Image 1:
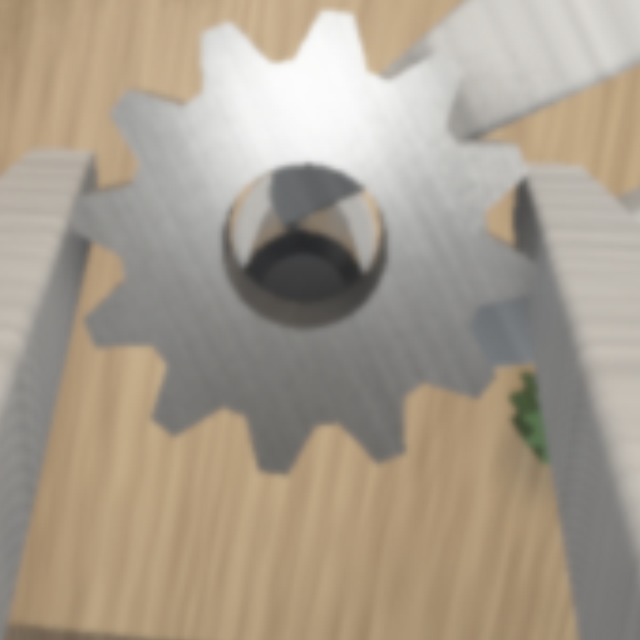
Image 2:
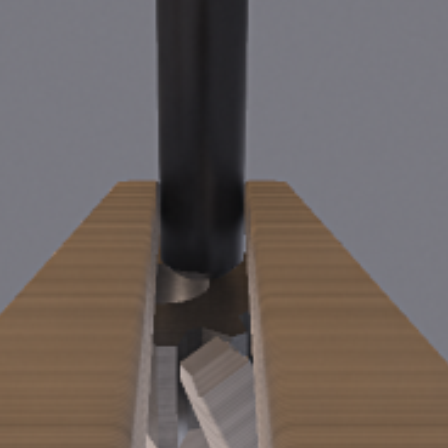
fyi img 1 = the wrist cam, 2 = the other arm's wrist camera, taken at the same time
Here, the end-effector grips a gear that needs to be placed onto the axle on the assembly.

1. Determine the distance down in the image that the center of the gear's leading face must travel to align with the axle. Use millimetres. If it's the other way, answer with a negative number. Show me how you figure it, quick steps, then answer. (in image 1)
Leading end at x=305, y=228, axle at x=302, y=297
Gap along the axis ≈ 0.8 mm
Pushed straight on, it lands at x=305, y=228
Its miss has a component of 69.7 px up in the image
Scale that way ≈ 11.53 px/mm
Offset = 69.7 / 11.53 = 6.0 mm
=> 6.0
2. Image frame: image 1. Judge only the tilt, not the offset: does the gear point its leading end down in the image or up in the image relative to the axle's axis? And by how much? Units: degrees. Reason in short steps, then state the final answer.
Leading end at x=305, y=228
10 mm back along its center line: x=305, y=240
If it were straight, that would be at x=305, y=240
The difference has a component of 0.0 px down in the image
At about 12.62 px/mm, that's 0.0 / 12.62 = 0.0 mm
Its tail end leans asin(0.0 / 10) = 0° that way
=> 0 degrees
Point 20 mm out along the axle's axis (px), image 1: x=301, y=335
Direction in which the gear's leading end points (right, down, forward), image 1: [-0.02, -0.09, 1.00]
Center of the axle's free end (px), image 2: x=202, y=268
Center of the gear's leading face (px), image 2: x=162, y=282
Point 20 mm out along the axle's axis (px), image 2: x=202, y=394
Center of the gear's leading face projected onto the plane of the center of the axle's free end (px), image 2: x=162, y=277
